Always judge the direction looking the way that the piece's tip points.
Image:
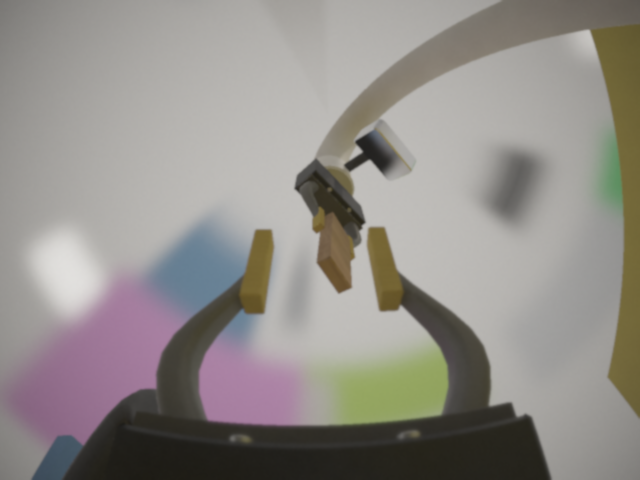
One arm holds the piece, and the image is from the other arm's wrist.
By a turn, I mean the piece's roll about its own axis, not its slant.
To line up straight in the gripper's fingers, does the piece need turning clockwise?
Yes
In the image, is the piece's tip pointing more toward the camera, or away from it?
Toward
